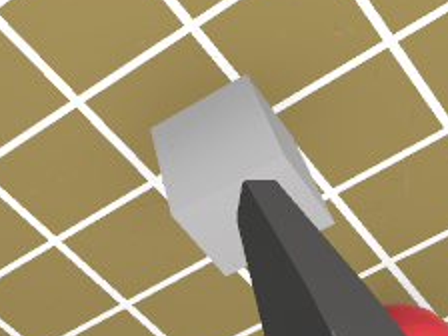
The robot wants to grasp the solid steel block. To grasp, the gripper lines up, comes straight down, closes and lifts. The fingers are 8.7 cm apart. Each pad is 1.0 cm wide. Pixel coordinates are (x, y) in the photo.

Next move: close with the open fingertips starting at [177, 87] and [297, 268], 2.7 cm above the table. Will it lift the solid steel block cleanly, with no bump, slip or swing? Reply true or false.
true
